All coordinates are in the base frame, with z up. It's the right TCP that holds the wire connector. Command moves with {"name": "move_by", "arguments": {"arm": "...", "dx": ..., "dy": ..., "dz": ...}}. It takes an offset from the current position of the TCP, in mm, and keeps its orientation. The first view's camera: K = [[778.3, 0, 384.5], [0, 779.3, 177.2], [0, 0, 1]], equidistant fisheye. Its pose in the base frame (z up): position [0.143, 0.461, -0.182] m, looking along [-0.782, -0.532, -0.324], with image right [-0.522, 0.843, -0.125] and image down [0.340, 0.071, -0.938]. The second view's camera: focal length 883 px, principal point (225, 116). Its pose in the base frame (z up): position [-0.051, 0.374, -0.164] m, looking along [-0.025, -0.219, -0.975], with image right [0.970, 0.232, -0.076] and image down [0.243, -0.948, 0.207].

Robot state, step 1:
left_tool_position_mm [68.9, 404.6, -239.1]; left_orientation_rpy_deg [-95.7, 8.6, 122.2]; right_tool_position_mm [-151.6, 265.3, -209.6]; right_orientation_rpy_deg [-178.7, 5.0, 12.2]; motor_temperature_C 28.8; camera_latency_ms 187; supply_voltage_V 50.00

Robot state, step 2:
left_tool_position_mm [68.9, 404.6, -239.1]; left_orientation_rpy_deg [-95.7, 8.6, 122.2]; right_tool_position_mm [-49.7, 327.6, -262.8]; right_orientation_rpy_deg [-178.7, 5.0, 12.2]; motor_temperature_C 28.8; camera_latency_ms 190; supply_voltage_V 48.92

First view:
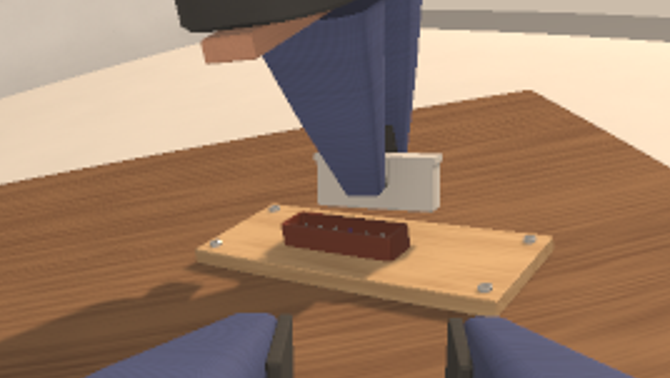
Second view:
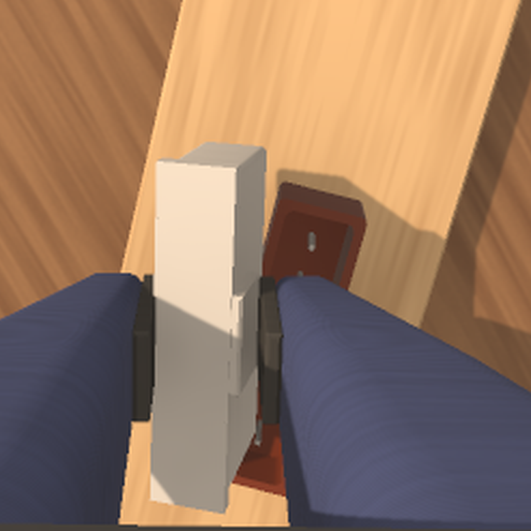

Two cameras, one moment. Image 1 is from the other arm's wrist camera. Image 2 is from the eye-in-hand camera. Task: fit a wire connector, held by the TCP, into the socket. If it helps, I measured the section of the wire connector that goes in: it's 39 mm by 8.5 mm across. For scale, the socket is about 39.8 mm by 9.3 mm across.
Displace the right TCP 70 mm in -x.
{"name": "move_by", "arguments": {"arm": "right", "dx": -70.0, "dy": 0.0, "dz": 0.0}}
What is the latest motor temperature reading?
28.8 C
